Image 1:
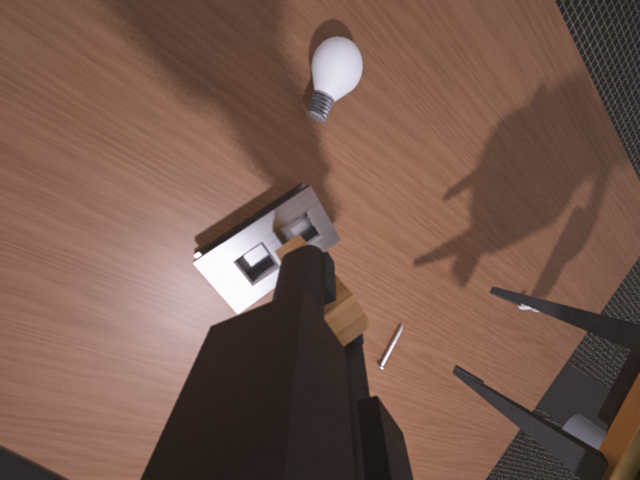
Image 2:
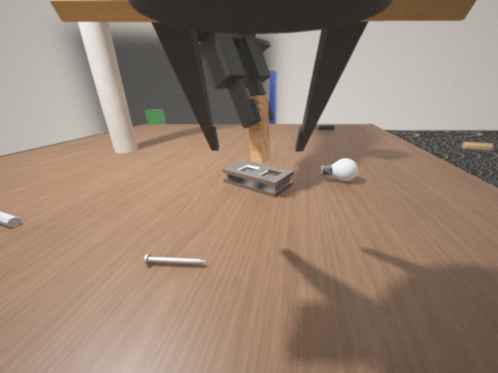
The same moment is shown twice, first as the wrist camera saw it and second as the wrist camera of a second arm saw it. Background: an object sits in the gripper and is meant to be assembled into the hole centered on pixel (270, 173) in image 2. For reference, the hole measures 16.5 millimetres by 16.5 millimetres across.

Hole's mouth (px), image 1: (302, 233)
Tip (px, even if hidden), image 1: (294, 253)
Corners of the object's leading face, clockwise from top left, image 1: (275, 250), (298, 235), (311, 256), (289, 270)
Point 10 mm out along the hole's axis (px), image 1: (308, 237)
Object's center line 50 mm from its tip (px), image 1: (326, 299)
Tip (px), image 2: (260, 161)
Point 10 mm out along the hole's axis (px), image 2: (270, 165)
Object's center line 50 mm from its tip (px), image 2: (258, 114)
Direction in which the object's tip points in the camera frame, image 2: [0.07, 0.92, 0.38]
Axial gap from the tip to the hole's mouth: 13 mm
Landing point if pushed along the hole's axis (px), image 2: (261, 172)
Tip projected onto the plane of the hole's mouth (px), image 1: (287, 246)
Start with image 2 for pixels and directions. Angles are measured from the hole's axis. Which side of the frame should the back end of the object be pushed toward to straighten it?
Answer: Right
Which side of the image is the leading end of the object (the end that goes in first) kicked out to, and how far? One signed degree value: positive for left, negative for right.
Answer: -2°
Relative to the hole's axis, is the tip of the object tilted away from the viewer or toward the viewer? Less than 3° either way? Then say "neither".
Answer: neither
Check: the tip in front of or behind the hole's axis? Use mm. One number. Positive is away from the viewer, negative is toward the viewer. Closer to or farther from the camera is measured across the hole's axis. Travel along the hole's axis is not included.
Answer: +5
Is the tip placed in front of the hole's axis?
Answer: No
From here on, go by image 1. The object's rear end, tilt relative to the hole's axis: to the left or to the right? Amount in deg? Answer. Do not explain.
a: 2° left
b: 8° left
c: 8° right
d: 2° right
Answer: a
